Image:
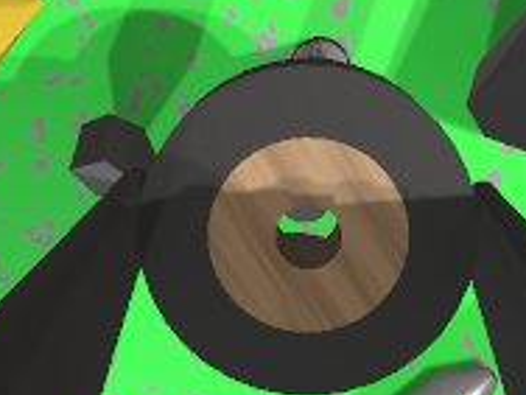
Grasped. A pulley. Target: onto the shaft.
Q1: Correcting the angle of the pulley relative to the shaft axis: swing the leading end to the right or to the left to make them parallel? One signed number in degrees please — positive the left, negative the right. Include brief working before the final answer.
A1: Leading end at (307, 214)
10 mm back along its center line: (308, 229)
If it were straight, that would be at (304, 237)
The difference has a component of 2.2 px to the right
At about 6.66 px/mm, that's 2.2 / 6.66 = 0.3 mm
Its rear end leans asin(0.3 / 10) = 2° that way, so its leading end points to the left
So: -2

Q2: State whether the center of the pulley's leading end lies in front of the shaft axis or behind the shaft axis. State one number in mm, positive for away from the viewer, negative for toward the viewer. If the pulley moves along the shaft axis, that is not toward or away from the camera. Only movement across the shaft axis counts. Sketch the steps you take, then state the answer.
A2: Leading end at (307, 214), shaft at (304, 199)
Gap along the axis ≈ 3.4 mm
Pushed straight on, it lands at (308, 206)
Its miss has a component of 7.1 px away from the viewer
Scale that way ≈ 5.79 px/mm
Offset = 7.1 / 5.79 = 1.2 mm
So: 1.2

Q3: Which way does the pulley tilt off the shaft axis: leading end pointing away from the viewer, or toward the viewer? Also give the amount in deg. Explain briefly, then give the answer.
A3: Leading end at (307, 214)
10 mm back along its center line: (308, 229)
If it were straight, that would be at (304, 237)
The difference has a component of 8.1 px toward the viewer
At about 6.2 px/mm, that's 8.1 / 6.2 = 1.3 mm
Its rear end leans asin(1.3 / 10) = 7° that way, so its leading end points away from the viewer
So: 7° away

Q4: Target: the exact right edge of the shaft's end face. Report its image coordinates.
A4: (330, 202)

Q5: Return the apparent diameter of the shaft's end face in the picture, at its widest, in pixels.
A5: 51

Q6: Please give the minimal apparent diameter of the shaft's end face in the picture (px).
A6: 48

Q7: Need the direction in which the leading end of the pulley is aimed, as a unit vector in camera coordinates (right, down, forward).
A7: [0.01, -0.12, 0.99]

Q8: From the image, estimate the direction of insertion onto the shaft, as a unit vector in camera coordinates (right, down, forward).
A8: [0.05, -0.24, 0.97]

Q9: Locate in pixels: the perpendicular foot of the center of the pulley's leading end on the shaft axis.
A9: (303, 206)

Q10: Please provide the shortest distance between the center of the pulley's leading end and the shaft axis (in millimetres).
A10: 1.4
